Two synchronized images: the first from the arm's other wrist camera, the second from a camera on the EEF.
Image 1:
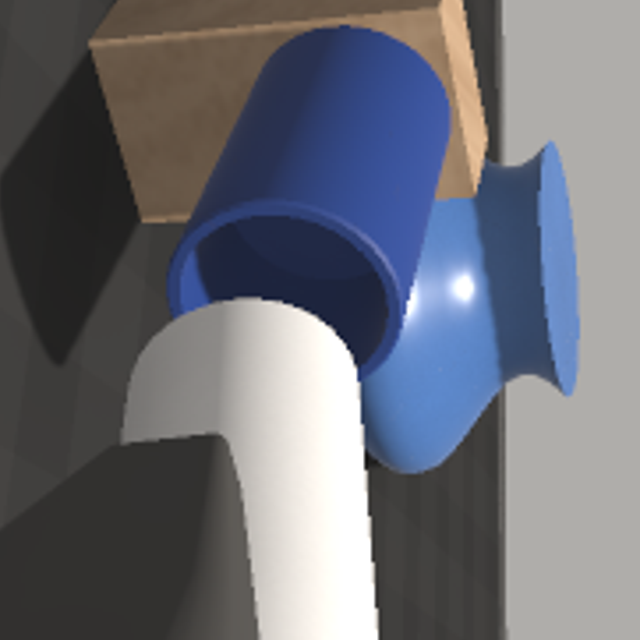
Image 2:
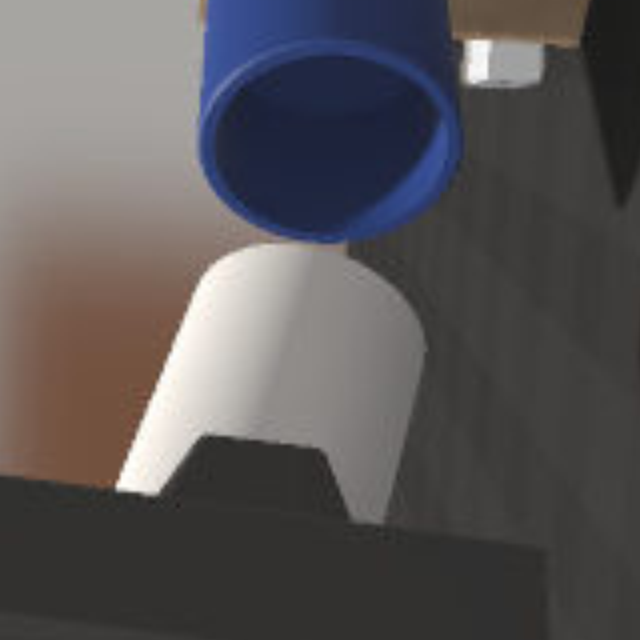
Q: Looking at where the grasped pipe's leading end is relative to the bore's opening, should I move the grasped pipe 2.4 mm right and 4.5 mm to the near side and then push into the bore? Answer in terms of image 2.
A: No. Swing the grasped pipe's tail end 14° right, pivoting on its tip. Then make that move, and push it straight in.
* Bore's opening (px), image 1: (283,303)
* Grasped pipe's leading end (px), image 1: (244,396)
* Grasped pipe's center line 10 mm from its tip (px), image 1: (242,464)
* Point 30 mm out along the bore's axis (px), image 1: (211,505)
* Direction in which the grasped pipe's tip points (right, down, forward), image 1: [-0.15, -0.37, 0.92]
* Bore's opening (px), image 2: (329,148)
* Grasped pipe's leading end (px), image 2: (307,332)
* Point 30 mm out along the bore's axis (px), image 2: (335,372)
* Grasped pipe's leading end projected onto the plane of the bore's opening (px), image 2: (306,183)
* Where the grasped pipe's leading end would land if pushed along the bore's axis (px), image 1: (291,266)

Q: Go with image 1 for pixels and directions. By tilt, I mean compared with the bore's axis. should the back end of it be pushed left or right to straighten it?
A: left
